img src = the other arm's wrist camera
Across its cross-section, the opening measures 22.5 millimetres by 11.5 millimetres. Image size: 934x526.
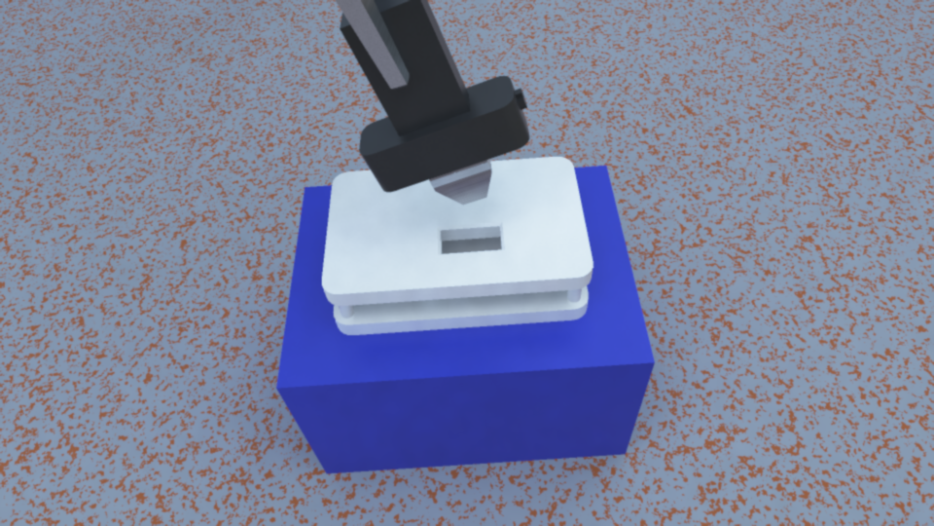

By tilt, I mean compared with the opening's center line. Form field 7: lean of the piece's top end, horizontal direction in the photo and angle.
Left, 17°
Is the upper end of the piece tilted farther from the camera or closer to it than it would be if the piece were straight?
farther
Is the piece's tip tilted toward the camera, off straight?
Yes.
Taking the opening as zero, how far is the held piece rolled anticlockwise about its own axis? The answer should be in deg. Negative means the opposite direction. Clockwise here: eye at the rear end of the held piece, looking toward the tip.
+2
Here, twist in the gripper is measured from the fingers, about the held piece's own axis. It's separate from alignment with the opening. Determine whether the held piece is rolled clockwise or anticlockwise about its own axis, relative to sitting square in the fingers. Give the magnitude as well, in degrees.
anticlockwise, 8°
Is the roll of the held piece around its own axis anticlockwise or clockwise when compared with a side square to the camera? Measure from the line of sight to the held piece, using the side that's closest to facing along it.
clockwise
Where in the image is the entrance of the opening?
[470, 238]
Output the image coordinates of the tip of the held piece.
[474, 197]
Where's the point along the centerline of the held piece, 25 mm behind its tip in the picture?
[447, 142]
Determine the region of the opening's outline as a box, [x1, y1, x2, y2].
[439, 224, 502, 252]
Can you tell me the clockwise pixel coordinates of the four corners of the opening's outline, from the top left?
[439, 228], [499, 224], [502, 248], [440, 252]
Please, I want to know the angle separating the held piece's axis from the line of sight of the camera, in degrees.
52°
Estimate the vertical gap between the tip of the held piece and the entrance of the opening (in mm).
21.7 mm
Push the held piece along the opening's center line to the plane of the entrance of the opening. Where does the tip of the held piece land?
[477, 238]
